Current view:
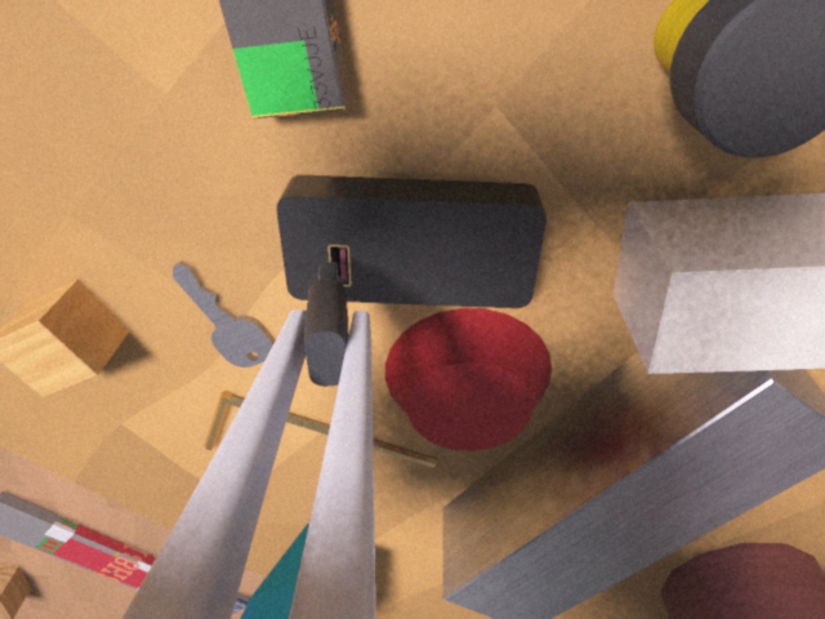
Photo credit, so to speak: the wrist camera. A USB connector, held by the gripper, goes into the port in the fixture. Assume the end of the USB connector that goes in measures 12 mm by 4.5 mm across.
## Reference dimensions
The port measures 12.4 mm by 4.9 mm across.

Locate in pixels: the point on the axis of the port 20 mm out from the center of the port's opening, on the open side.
(328, 307)

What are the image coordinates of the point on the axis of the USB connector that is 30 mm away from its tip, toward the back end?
(327, 348)

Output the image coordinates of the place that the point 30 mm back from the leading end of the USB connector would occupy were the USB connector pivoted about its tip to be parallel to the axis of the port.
(309, 356)

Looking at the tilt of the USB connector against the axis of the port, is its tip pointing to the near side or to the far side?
Far side

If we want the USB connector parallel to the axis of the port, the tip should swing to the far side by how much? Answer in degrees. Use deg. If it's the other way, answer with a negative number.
-6

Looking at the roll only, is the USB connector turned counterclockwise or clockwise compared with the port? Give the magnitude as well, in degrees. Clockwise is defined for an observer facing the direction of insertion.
Counterclockwise, 2°

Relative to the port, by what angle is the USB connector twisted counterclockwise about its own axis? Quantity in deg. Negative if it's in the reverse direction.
2

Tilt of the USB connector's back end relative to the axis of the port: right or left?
Right

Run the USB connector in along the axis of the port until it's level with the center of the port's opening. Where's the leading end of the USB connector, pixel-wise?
(335, 264)

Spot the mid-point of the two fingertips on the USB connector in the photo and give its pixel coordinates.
(332, 323)

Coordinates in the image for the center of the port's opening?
(339, 266)

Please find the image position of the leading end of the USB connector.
(330, 282)

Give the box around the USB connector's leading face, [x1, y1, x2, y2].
[319, 261, 340, 302]

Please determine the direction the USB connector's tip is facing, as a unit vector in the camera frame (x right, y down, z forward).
[-0.12, -0.53, 0.84]

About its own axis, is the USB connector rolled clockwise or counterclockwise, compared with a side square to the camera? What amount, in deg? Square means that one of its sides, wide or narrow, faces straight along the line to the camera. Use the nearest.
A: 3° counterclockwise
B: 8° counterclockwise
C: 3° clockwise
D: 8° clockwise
B

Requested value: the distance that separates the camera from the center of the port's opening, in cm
15.9 cm

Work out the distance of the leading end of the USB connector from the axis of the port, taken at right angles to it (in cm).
0.1 cm
